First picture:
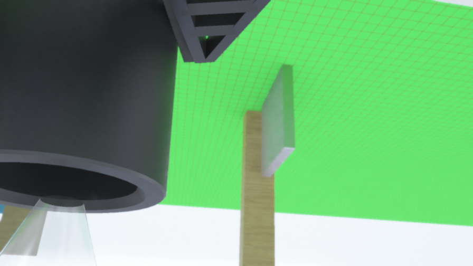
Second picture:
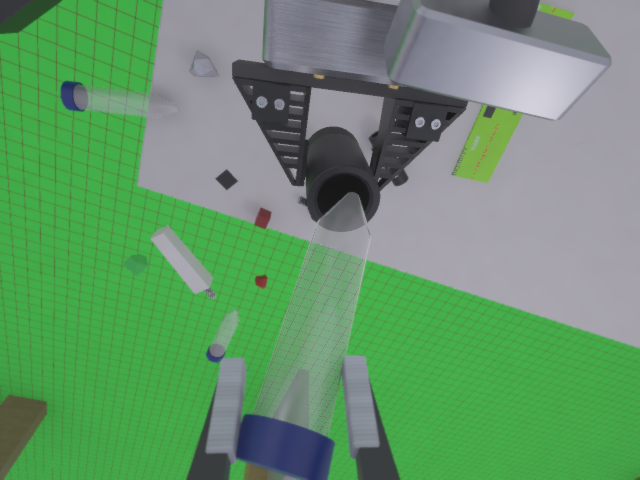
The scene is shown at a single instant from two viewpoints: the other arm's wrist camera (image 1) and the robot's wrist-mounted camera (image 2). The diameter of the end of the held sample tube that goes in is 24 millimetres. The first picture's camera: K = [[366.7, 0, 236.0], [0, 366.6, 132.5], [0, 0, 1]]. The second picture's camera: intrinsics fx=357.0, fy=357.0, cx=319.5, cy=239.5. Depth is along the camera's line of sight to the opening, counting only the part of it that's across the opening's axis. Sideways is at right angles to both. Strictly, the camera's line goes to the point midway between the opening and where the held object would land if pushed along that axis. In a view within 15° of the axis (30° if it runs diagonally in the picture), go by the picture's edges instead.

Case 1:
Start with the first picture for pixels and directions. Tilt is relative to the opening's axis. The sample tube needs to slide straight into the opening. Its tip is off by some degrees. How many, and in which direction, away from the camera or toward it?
28 degrees, toward the camera.
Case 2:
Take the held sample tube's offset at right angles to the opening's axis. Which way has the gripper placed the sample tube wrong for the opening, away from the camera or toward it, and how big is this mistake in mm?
Toward the camera, 5 mm.
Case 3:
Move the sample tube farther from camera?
Yes
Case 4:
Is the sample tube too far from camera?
No
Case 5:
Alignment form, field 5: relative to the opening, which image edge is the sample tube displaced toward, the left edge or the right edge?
Right edge
